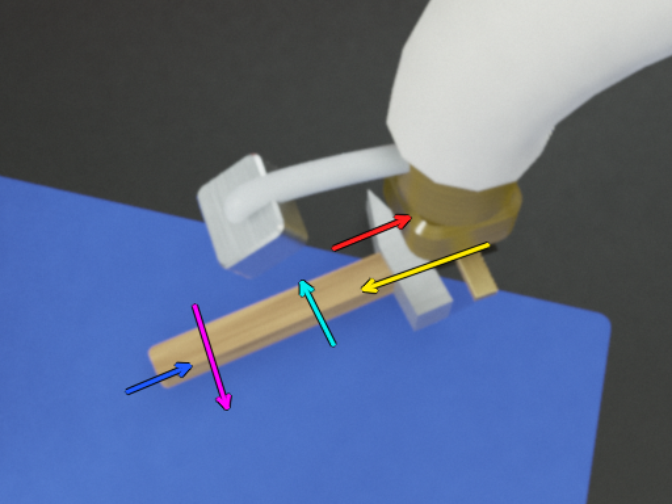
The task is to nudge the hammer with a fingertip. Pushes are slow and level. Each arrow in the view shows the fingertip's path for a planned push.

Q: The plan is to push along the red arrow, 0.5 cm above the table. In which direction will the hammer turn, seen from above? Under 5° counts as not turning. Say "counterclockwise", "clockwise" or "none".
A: clockwise
